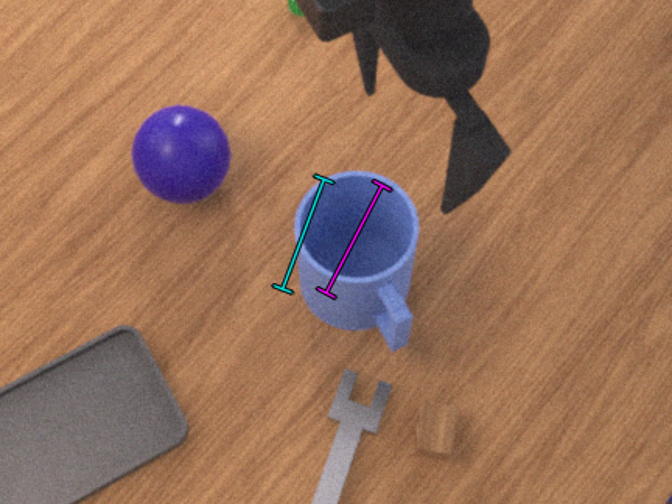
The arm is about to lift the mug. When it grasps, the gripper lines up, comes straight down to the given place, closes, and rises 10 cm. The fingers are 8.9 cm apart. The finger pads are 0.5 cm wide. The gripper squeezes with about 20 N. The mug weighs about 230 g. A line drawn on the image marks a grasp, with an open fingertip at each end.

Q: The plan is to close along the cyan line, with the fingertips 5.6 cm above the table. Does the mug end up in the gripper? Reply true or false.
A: false
